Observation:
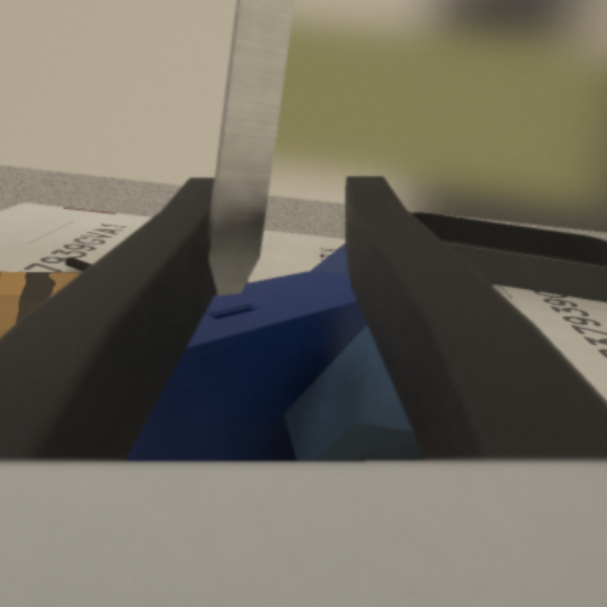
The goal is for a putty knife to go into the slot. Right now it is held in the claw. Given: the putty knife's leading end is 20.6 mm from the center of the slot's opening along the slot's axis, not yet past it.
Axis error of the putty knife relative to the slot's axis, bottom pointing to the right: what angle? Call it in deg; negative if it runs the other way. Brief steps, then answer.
Bottom at (228, 293)
50 mm back along its center line: (258, 58)
If it were straight, that would be at (250, 56)
The difference has a component of 8.2 px to the right
At about 4.93 px/mm, that's 8.2 / 4.93 = 1.7 mm
Its top leans asin(1.7 / 50) = 2° that way, so its bottom points to the left
Final answer: -2
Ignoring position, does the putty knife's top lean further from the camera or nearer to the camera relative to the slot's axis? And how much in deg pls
3 degrees further
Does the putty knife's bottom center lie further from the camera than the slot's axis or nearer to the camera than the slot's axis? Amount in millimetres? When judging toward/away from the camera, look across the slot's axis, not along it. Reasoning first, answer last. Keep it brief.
Bottom at (228, 293), slot at (234, 311)
Gap along the axis ≈ 20.6 mm
Pushed straight in, it lands at (220, 383)
Its miss has a component of 71.9 px nearer to the camera
Scale that way ≈ 1.49 px/mm
Offset = 71.9 / 1.49 = 48.3 mm
Final answer: 48.3 mm nearer
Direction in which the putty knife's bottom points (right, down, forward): [-0.14, 0.98, 0.12]
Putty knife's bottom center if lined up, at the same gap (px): (240, 242)
